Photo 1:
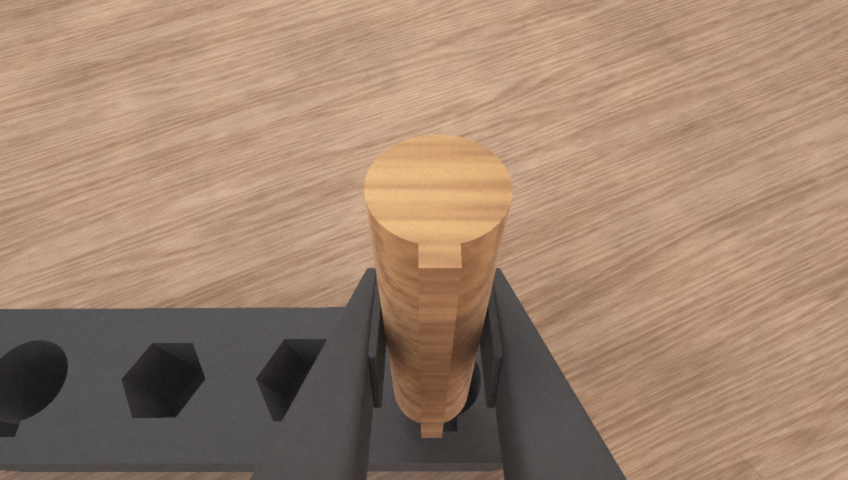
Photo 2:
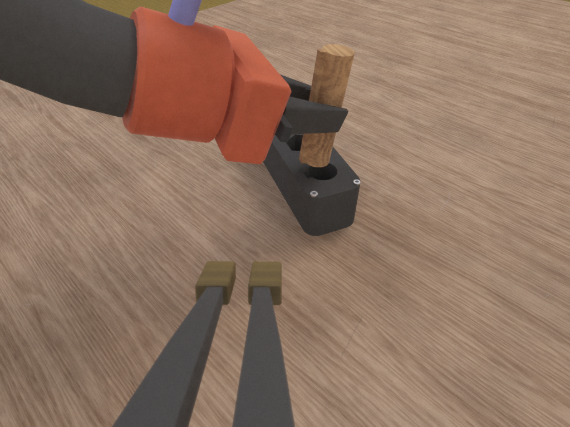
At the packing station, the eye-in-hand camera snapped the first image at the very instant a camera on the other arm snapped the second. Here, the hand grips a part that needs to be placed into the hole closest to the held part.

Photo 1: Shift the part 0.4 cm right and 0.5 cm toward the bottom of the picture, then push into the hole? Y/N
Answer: No. That move goes the wrong way. Swing the part's upper end 7° toward the bottom of the picture, pivoting on its lower end. Shift the part 0.4 cm right and 0.5 cm toward the top of the picture. Then slide it straight in.
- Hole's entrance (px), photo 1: (442, 378)
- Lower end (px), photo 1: (431, 386)
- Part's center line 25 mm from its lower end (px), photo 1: (432, 354)
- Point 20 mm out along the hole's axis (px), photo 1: (443, 362)
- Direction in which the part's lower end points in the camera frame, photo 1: [0.00, 0.58, 0.81]
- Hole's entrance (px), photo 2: (322, 170)
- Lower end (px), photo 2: (316, 159)
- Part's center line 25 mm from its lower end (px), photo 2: (321, 133)
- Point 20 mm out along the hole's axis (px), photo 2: (324, 151)
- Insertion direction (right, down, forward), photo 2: [0.01, 0.71, 0.71]
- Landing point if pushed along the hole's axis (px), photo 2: (315, 169)
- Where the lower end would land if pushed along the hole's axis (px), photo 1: (431, 394)
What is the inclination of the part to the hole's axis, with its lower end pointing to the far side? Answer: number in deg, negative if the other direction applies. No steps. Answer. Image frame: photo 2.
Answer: -3
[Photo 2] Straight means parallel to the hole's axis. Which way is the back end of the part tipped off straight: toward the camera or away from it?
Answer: The back end is tipped away from the camera.
